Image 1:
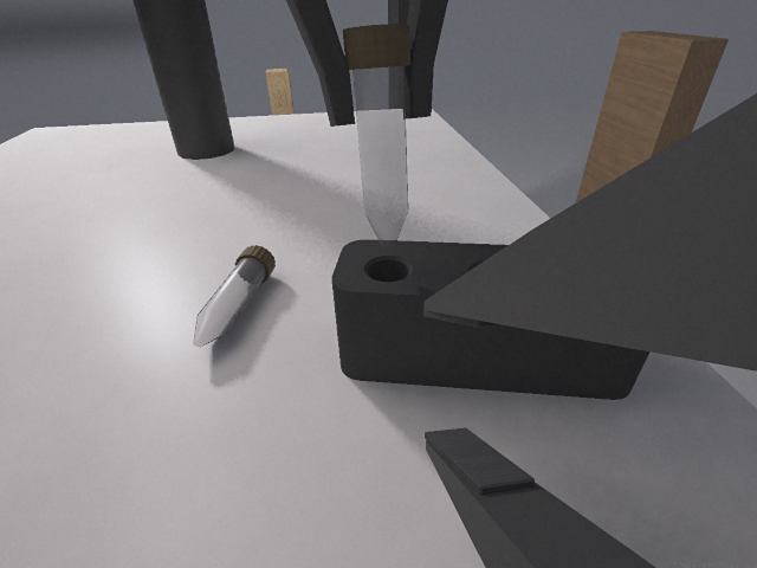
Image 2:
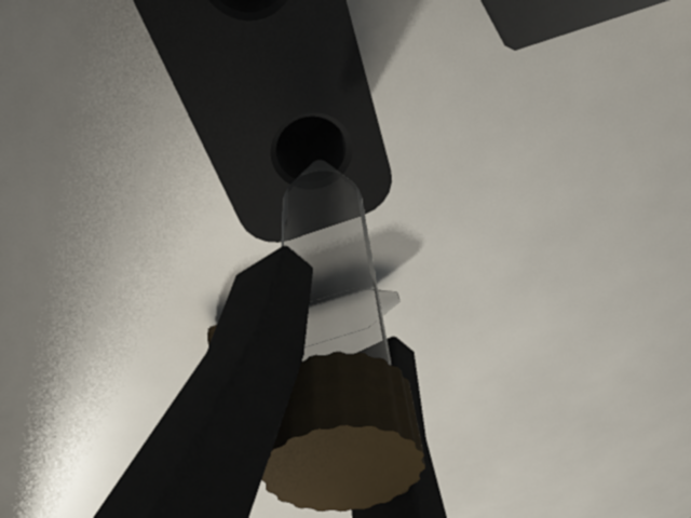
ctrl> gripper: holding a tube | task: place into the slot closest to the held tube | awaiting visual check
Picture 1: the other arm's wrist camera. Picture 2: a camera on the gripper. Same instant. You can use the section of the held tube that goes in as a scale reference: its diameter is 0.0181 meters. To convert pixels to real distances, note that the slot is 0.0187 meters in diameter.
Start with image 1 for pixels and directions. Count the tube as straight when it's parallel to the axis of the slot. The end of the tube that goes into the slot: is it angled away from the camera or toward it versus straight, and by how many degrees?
Toward the camera, 6.8°
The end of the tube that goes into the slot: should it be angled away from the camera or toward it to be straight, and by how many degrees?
Away from the camera, 6.8°
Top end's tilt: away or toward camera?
away
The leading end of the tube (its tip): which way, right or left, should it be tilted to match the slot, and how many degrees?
Left, 2.7°
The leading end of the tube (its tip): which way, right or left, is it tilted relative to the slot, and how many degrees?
Right, 2.7°
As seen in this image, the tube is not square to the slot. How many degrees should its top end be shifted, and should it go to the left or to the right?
2.7 degrees, to the right
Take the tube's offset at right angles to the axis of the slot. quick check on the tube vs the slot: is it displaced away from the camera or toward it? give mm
toward the camera, 0.8 mm
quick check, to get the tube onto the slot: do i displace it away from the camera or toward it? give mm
away from the camera, 0.8 mm
